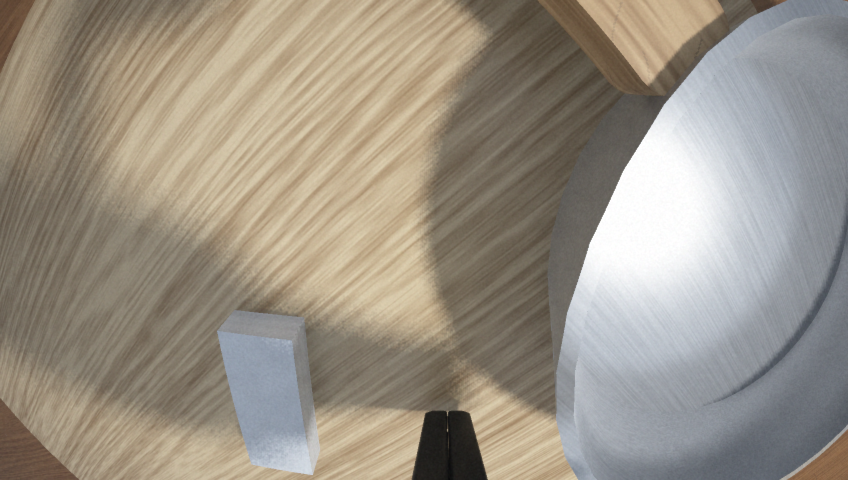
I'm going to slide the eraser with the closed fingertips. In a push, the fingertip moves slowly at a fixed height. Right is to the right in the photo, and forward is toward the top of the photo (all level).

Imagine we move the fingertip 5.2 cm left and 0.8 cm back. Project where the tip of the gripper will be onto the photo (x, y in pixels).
(287, 424)

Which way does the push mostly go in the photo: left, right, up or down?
left

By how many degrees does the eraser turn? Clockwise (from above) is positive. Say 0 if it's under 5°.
29

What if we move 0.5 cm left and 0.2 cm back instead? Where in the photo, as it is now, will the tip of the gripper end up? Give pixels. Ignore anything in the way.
(430, 419)
